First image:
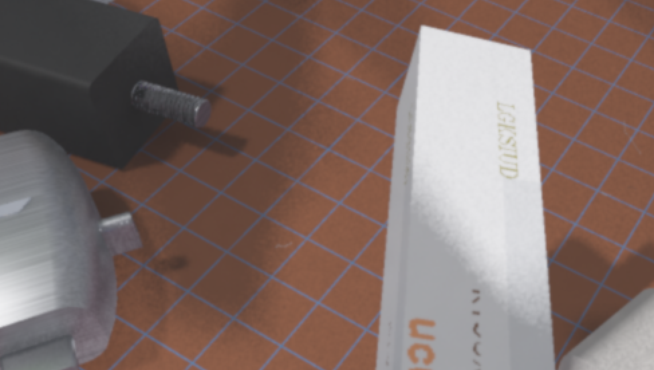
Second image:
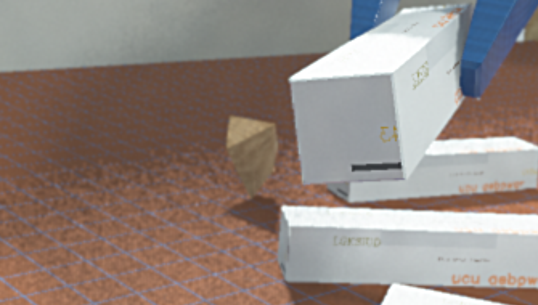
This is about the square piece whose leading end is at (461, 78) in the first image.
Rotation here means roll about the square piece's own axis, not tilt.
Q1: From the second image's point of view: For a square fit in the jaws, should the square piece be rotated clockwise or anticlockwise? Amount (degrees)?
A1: 15° clockwise
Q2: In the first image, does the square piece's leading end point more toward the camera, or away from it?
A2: away
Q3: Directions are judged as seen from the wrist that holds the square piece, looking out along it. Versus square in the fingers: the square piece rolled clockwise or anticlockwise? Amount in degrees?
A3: 15° clockwise
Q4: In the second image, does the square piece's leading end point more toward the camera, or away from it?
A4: toward
